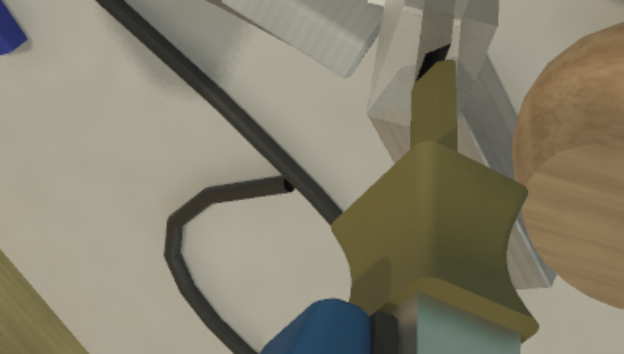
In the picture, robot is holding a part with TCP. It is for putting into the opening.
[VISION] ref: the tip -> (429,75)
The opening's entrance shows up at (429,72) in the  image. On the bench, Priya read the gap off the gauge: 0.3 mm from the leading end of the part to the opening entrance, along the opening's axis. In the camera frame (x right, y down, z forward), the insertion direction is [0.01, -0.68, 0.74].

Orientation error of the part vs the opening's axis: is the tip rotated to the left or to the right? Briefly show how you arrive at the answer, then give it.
Tip at (429,75)
20 mm back along its center line: (428,267)
If it were straight, that would be at (407,269)
The difference has a component of 20.9 px to the right
At about 13.92 px/mm, that's 20.9 / 13.92 = 1.5 mm
Its rear end leans asin(1.5 / 20) = 4° that way, so its tip points to the left
Final answer: Left
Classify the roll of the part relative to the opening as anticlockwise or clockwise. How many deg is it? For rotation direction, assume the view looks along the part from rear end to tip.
Clockwise, 21°
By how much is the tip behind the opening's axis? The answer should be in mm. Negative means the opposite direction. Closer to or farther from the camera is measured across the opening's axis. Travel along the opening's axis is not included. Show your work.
Tip at (429,75), opening at (429,72)
Gap along the axis ≈ 0.3 mm
Pushed straight in, it lands at (429,72)
Its miss has a component of 0.0 px away from the viewer
Scale that way ≈ 8.36 px/mm
Offset = 0.0 / 8.36 = 0.0 mm
Final answer: 0.0
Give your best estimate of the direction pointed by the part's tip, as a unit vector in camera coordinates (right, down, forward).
[-0.06, -0.67, 0.74]
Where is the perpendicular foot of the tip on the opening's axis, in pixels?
(428,75)
